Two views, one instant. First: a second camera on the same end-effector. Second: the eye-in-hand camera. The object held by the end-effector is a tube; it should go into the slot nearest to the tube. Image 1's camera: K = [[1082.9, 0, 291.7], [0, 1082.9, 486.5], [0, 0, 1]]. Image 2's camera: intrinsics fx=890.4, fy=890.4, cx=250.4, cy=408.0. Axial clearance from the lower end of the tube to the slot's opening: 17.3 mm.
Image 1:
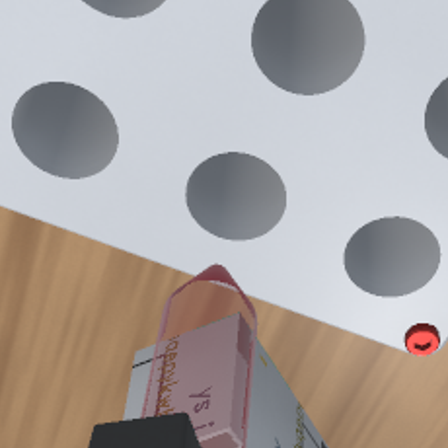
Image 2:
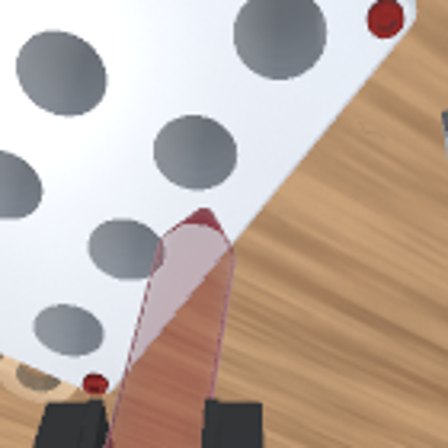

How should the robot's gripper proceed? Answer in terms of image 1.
Swing the tube's tail end 4° to the far side, pivoting on its leading end. Move the tube 1.8 mm right and 3.6 mm to the near side. Then push it straight in.
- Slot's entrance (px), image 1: (236, 197)
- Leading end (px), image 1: (217, 274)
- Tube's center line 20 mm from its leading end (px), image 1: (206, 346)
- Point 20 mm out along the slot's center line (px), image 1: (229, 267)
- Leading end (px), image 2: (204, 215)
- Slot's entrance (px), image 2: (195, 154)
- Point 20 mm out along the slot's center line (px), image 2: (188, 210)
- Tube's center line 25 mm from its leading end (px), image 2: (187, 298)
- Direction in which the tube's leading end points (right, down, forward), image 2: [0.09, -0.73, 0.67]
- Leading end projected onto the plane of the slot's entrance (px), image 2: (209, 166)
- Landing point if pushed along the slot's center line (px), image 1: (223, 214)
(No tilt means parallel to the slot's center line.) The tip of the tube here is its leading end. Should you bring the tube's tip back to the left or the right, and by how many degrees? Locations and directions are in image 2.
The left, 4°
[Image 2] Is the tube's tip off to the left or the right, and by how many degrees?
The right, 4°
